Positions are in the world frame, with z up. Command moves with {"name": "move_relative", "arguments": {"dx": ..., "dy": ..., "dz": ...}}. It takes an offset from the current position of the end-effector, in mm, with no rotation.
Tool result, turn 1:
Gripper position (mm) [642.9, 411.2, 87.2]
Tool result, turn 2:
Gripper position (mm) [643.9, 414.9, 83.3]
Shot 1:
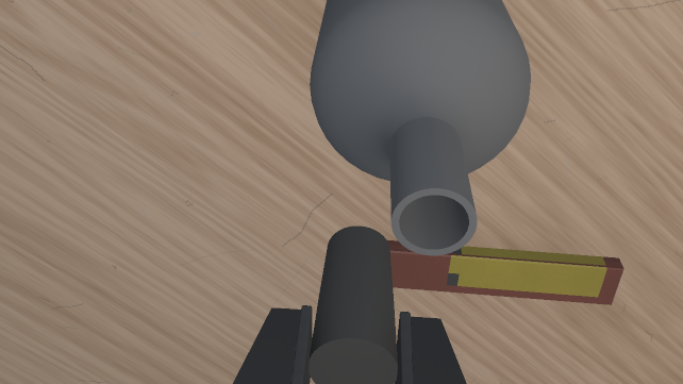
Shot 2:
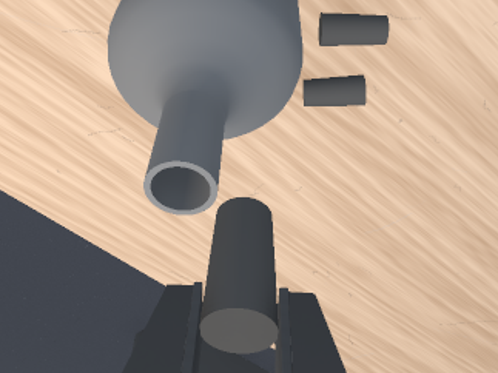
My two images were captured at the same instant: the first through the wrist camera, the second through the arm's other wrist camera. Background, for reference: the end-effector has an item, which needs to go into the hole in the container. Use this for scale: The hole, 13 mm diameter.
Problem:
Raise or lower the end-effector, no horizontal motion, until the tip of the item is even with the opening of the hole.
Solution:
{"name": "move_relative", "arguments": {"dx": 0.0, "dy": 0.0, "dz": -7.7}}

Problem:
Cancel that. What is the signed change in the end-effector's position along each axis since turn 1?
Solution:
[1.0, 3.7, -3.9]

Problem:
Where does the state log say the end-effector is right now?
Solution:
[643.9, 414.9, 83.3]
